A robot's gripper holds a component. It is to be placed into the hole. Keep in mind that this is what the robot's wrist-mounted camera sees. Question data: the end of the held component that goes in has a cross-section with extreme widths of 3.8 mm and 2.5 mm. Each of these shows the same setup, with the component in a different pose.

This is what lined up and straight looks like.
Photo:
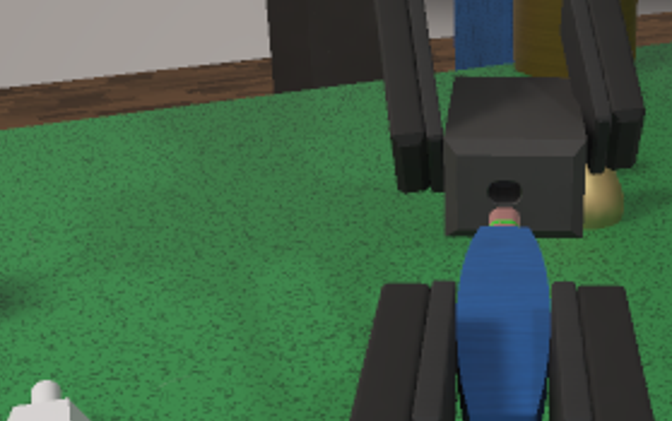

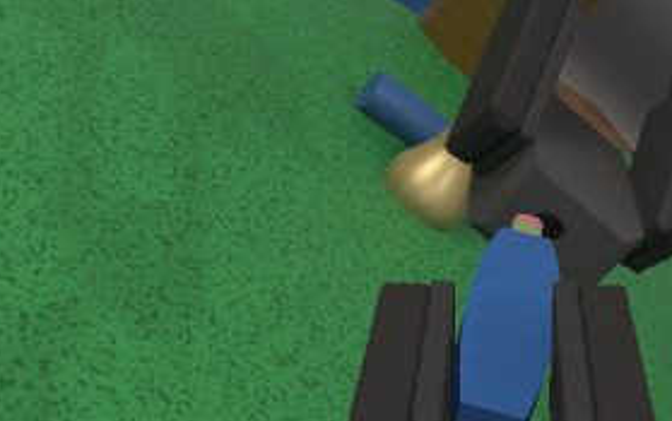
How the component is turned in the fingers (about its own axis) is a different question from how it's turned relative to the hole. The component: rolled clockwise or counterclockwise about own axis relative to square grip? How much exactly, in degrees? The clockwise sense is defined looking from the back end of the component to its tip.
14° clockwise
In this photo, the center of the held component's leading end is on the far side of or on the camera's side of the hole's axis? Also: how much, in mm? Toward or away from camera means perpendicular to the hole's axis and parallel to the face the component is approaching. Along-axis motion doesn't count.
1.5 mm to the camera's side
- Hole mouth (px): (548, 227)
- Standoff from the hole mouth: 2.7 mm

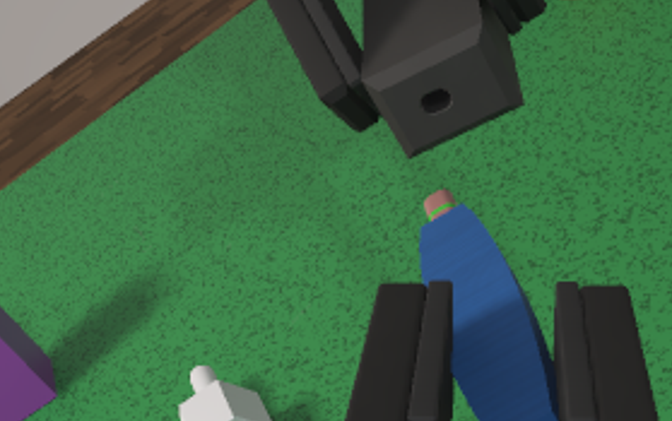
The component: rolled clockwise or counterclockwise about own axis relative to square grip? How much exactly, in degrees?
29° counterclockwise
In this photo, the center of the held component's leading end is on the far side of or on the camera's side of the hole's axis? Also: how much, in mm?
0.9 mm to the far side
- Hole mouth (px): (436, 101)
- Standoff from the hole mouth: 25.7 mm

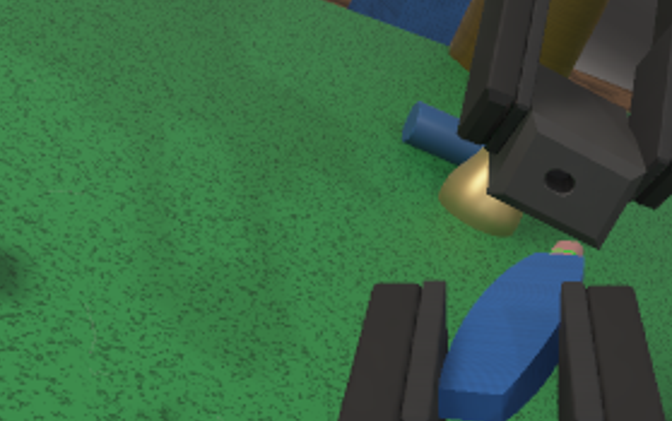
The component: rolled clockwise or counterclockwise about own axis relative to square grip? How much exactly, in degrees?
1° clockwise
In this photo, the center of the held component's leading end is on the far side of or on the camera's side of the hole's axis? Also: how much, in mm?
1.3 mm to the far side
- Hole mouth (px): (559, 182)
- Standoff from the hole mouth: 23.3 mm

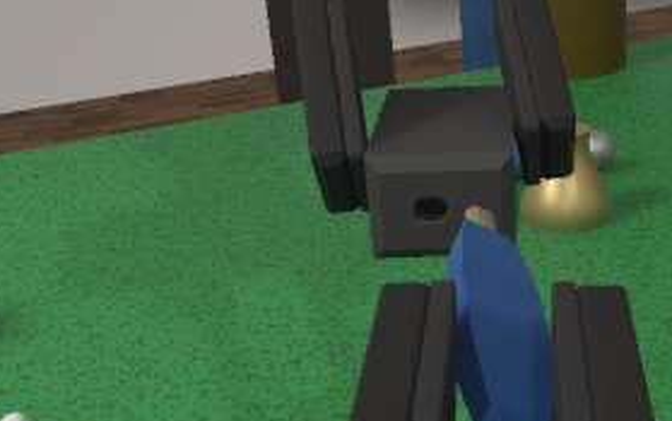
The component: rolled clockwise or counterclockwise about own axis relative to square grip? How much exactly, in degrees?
27° clockwise
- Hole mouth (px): (430, 210)
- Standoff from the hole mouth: 2.7 mm

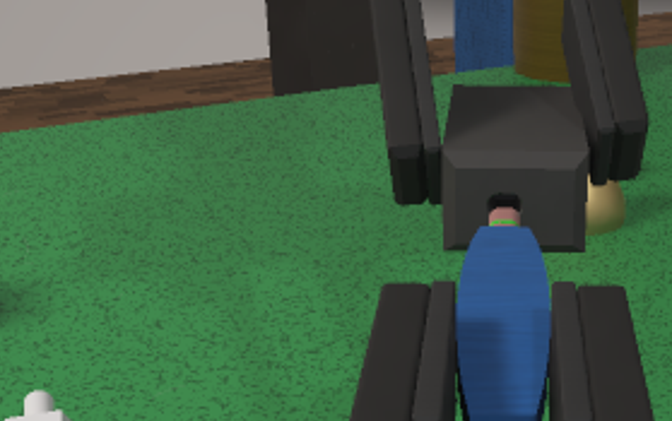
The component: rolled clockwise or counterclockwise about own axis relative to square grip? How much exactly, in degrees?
0°
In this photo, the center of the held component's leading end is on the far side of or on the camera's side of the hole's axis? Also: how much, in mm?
0.1 mm to the camera's side
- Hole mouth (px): (504, 206)
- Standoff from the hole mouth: 4.6 mm

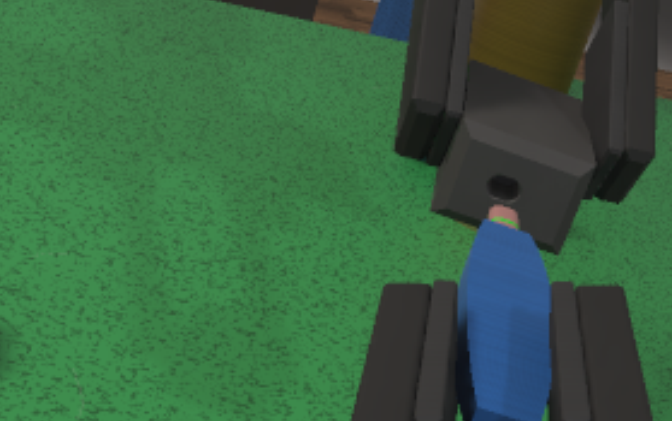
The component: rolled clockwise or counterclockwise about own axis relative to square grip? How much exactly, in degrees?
20° clockwise
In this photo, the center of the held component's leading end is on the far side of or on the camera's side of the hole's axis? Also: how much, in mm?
0.0 mm
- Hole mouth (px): (503, 188)
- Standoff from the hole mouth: 10.5 mm

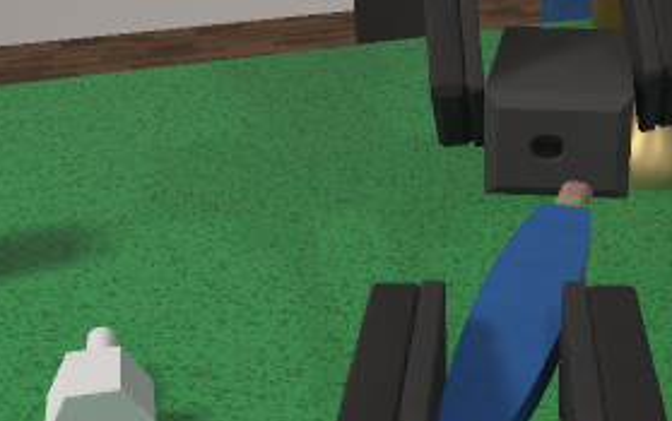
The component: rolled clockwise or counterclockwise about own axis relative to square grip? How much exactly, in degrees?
3° clockwise
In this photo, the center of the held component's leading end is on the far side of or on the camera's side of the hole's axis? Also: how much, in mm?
2.8 mm to the far side
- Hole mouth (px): (546, 148)
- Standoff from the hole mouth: 6.6 mm
